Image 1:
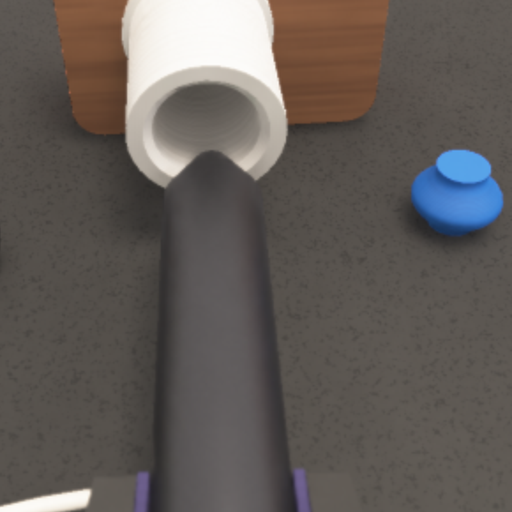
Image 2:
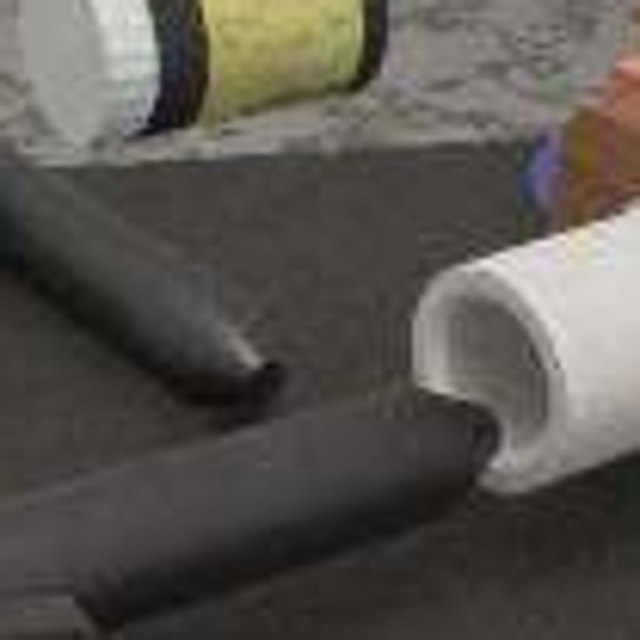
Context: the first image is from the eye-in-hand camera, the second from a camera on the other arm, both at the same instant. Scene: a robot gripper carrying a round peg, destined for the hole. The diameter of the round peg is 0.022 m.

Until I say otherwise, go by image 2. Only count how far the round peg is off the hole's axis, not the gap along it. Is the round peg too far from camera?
Yes
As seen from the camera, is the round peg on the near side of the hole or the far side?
far
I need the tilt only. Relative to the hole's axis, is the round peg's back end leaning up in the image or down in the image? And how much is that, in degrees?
Up, 2 degrees
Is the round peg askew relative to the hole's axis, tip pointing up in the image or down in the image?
Down
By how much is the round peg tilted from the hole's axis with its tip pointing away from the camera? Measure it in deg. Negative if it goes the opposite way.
-1
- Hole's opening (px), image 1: (206, 135)
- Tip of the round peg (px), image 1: (211, 165)
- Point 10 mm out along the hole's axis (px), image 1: (209, 162)
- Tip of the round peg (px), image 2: (483, 432)
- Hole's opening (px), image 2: (487, 381)
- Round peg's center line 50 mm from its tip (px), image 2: (215, 516)
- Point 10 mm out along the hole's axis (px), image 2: (437, 398)
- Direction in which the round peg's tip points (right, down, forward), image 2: [0.81, -0.25, 0.53]
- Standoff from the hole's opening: 0 mm
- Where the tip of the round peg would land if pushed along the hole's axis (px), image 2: (485, 431)
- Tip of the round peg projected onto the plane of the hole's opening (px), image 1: (211, 164)
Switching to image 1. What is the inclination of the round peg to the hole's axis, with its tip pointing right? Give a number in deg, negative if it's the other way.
2
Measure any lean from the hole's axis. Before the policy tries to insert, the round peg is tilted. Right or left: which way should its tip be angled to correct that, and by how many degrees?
Left, 2 degrees
